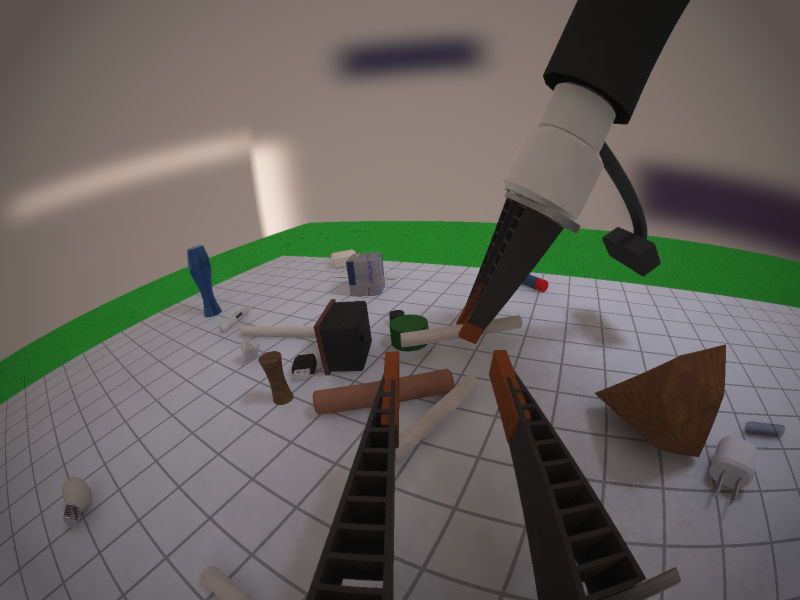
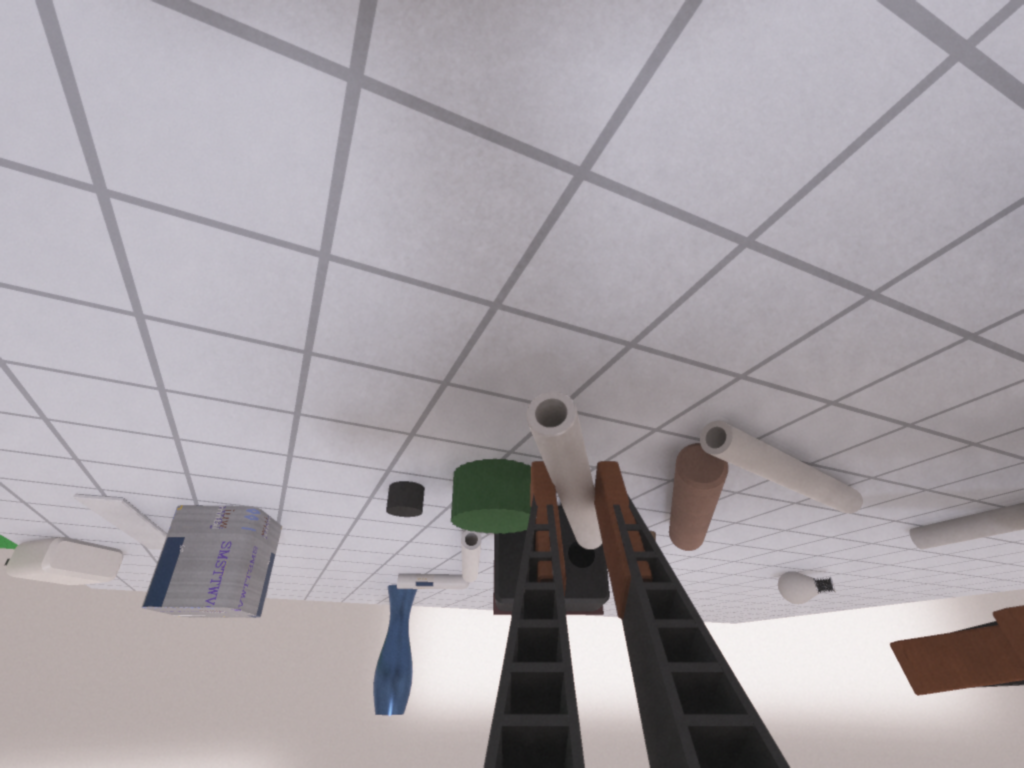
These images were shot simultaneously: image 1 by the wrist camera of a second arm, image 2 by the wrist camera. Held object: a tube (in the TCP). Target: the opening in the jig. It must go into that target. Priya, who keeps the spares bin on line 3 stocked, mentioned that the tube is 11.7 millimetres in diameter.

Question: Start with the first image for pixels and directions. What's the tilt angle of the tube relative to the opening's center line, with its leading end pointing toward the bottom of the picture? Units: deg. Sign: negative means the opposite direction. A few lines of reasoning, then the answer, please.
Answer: Leading end at x=401, y=340
50 mm back along its center line: x=460, y=331
If it were straight, that would be at x=462, y=337
The difference has a component of 6.1 px toward the top of the picture
At about 1.21 px/mm, that's 6.1 / 1.21 = 5.0 mm
Its back end leans asin(5.0 / 50) = 6° that way, so its leading end points toward the bottom of the picture
Answer: 6

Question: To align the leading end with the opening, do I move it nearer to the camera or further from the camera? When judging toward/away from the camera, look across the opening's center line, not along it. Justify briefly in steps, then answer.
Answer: The first image: leading end at x=401, y=340, opening at x=361, y=341
The second image: leading end at x=590, y=534, opening at x=581, y=554
Let g be the gap along the axis, d the offset away from the first image's camera, and s the offset downward in the first image
s ≈ 0.4 mm
In the first image it looks 31.8 mm out along the axis: 0.98 g + 0.22 d = 31.8
In the second image it looks -0.9 mm across the axis (right is positive): -1.0 d - 0.06 s = -0.9
Solving: g = 32.3 mm, d = 0.9 mm
Answer: nearer

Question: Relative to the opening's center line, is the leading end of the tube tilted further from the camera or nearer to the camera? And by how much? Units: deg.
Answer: 11 degrees nearer
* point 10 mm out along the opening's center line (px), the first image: x=373, y=341
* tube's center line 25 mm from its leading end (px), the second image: x=584, y=516
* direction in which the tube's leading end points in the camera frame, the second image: [0.22, 0.51, 0.83]
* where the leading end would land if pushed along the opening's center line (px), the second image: x=580, y=552
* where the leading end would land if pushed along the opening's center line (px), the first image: x=362, y=342

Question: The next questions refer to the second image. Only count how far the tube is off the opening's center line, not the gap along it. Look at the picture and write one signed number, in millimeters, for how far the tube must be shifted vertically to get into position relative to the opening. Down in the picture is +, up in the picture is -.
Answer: +0.7 mm
